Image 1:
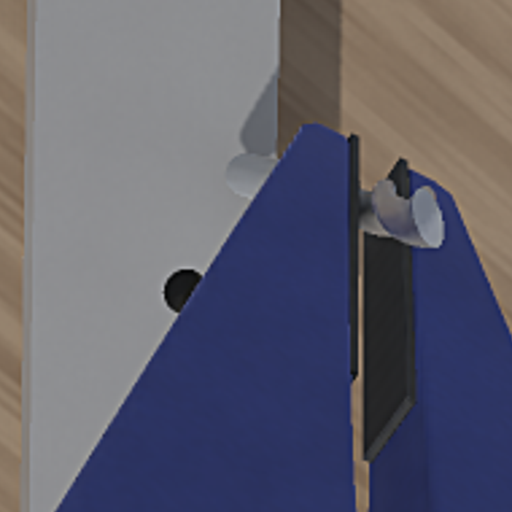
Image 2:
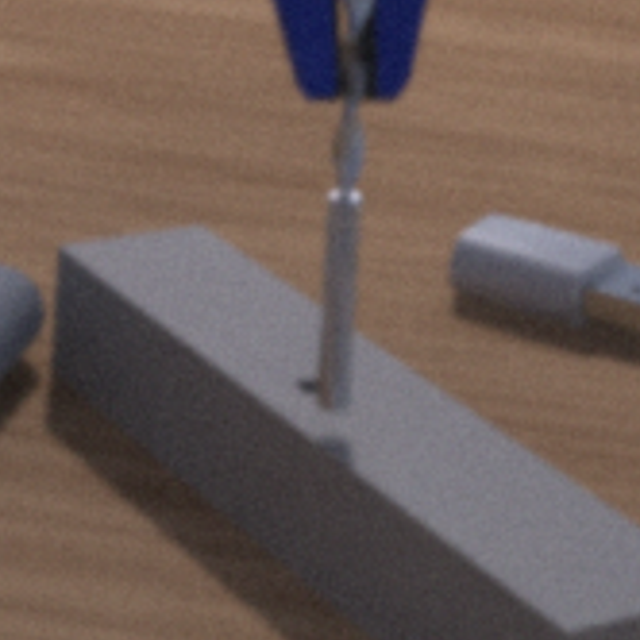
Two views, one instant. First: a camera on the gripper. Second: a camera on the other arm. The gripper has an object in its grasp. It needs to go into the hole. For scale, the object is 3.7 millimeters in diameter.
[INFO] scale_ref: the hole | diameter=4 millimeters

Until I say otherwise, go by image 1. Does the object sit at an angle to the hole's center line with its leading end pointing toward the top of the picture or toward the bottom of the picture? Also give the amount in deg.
0 deg

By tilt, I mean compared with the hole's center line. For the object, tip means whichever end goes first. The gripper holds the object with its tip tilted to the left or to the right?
The tip is tilted to the left.

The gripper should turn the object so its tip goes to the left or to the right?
So the tip goes to the right.

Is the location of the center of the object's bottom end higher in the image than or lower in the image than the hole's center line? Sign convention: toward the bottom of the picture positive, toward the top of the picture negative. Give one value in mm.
-10.4

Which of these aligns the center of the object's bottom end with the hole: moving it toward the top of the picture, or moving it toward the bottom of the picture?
down
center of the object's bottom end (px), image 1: [245, 174]
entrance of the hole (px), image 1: [186, 291]
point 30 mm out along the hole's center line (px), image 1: [236, 333]
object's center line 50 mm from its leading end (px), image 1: [400, 211]
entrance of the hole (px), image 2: [313, 386]
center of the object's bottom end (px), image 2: [332, 406]
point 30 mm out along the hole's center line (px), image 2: [336, 140]
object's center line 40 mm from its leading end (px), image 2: [352, 65]
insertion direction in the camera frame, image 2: [-0.05, 0.95, 0.31]
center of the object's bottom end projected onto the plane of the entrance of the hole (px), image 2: [330, 430]
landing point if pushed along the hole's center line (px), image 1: [240, 172]

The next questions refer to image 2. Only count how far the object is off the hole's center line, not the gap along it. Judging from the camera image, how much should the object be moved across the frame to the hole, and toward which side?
2.4 mm toward the left

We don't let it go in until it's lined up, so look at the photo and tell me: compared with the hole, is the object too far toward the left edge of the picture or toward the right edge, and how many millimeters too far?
Toward the right edge, 2.4 mm

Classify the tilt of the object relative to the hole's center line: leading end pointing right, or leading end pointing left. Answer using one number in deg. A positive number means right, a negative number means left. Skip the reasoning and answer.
2

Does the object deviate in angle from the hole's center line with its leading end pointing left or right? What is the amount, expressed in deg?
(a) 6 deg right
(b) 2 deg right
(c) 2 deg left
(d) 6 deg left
b
